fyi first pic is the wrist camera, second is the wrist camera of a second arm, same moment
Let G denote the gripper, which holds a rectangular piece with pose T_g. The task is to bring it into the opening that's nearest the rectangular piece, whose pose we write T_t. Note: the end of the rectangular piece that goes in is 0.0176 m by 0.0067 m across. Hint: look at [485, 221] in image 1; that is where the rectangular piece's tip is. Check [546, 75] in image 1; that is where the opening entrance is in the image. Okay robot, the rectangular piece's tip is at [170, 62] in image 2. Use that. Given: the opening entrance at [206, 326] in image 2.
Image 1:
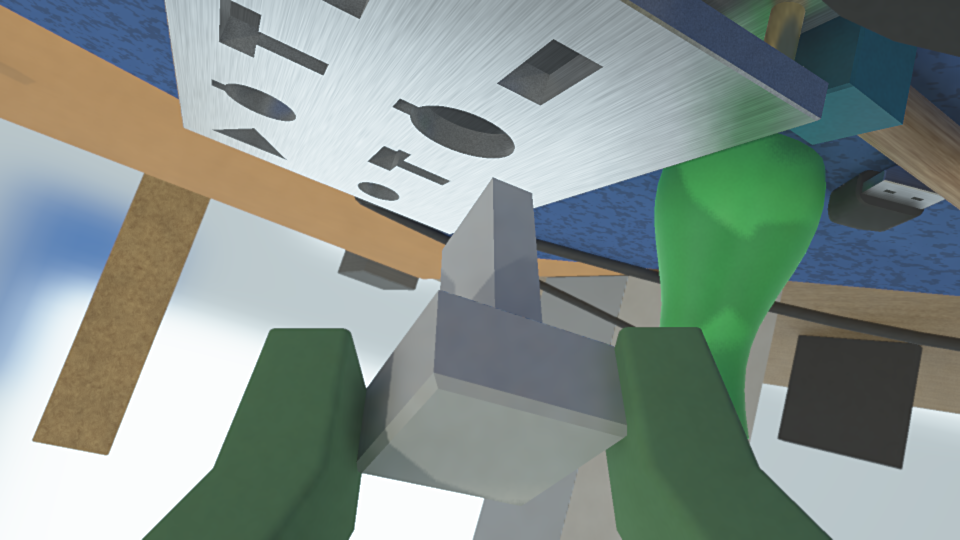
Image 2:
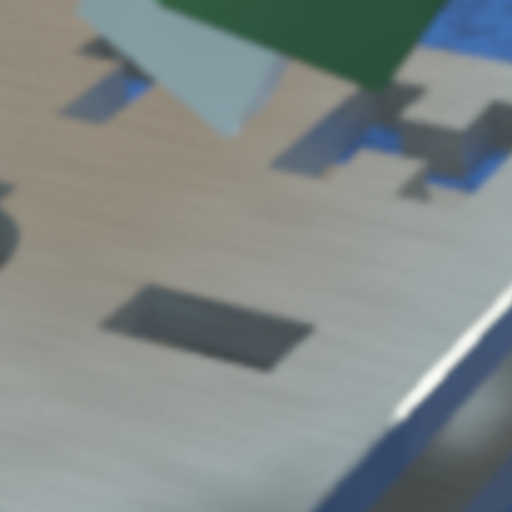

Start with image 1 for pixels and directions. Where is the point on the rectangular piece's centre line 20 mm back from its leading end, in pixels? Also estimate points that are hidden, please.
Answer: [485, 323]
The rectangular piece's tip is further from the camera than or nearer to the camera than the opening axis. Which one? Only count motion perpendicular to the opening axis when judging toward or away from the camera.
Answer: Further
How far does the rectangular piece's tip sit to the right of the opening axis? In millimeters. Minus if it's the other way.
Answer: -3
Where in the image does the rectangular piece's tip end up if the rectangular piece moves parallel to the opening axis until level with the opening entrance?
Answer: [530, 73]
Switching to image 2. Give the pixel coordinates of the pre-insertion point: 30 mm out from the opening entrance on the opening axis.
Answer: [165, 37]
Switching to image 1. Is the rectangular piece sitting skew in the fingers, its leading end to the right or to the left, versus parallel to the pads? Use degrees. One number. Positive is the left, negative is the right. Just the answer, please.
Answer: 0
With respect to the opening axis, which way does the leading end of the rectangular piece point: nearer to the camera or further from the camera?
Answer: Further
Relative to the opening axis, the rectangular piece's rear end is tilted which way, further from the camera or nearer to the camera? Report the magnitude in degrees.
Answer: 32° nearer
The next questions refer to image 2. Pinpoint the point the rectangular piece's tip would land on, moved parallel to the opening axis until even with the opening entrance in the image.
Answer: [205, 312]
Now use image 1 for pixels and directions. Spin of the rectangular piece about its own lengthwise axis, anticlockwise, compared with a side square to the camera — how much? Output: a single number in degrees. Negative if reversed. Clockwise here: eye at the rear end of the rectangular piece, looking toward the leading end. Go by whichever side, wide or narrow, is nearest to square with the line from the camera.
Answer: -28
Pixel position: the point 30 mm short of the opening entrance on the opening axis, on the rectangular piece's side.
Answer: [494, 246]
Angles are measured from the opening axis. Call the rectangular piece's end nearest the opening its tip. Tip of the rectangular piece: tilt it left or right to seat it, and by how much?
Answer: Right by 13°
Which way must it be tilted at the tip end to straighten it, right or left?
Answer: right
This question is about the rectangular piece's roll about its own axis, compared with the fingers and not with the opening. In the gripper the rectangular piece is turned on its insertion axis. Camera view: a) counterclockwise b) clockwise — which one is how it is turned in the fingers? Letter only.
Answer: b
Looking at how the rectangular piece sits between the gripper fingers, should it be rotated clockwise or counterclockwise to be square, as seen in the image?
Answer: Counterclockwise
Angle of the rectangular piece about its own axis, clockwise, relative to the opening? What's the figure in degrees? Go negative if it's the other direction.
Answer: -2
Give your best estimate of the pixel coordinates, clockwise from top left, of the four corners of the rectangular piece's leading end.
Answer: [492, 175], [532, 191], [478, 260], [442, 248]
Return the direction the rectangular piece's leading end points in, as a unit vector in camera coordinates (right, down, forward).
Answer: [0.00, -0.75, 0.66]
